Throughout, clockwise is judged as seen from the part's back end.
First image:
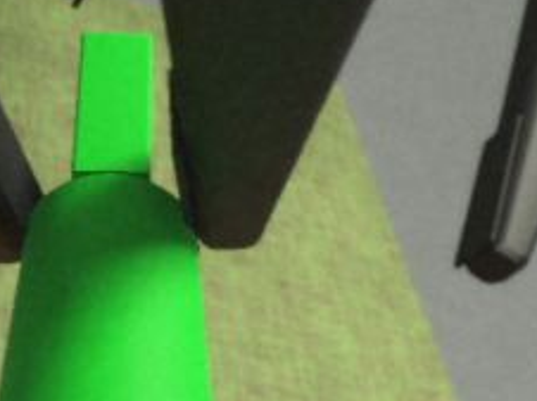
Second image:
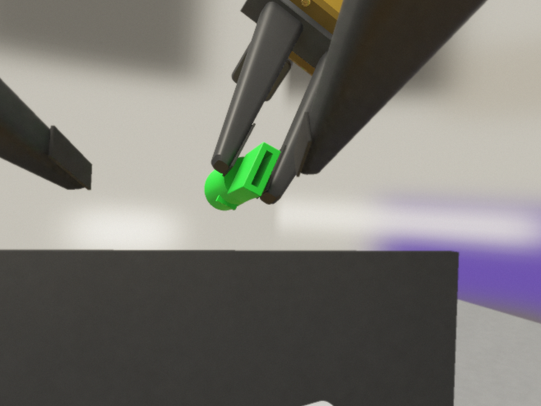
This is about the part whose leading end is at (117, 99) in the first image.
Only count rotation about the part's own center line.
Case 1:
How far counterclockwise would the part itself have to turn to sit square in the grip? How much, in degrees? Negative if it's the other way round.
6
